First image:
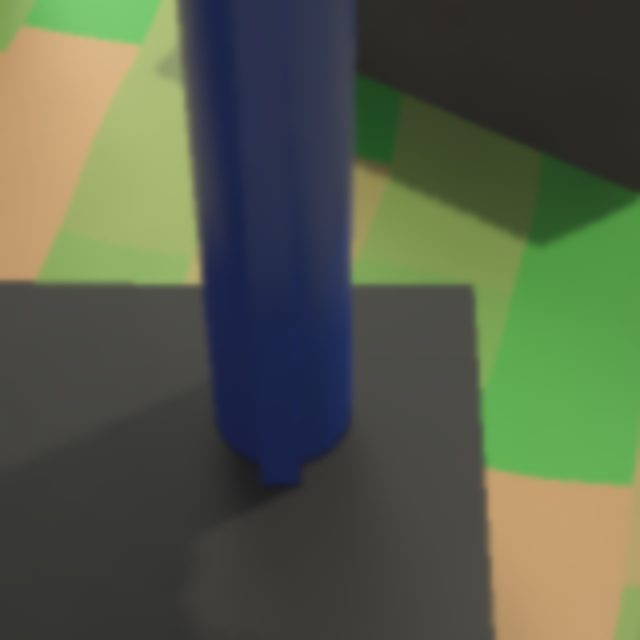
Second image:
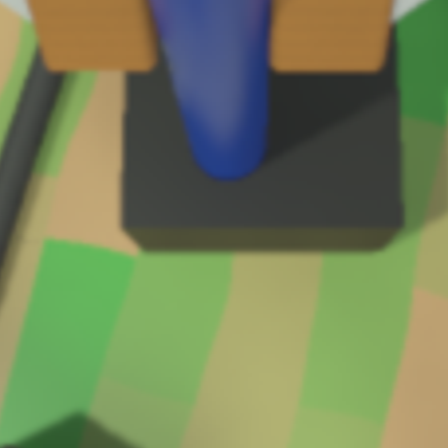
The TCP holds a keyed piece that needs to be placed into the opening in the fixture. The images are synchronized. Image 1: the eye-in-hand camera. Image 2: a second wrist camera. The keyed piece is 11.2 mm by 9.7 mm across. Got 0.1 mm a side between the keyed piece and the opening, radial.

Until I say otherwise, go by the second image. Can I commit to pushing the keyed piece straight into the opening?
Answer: Yes. It's lined up and straight, so guide it straight in.
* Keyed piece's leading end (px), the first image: (282, 408)
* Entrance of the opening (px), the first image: (282, 409)
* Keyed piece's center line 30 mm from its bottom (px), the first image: (270, 124)
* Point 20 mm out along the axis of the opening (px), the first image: (276, 234)
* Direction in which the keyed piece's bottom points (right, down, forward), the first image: [0.00, 0.74, 0.67]
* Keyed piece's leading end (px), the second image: (228, 143)
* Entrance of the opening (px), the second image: (228, 144)
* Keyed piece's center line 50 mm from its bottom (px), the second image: (212, 11)
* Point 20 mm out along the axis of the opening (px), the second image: (223, 104)
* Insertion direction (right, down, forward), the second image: [0.00, 0.28, 0.96]
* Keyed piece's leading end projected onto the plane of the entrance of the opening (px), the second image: (228, 143)
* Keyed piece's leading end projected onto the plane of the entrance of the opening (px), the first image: (282, 410)
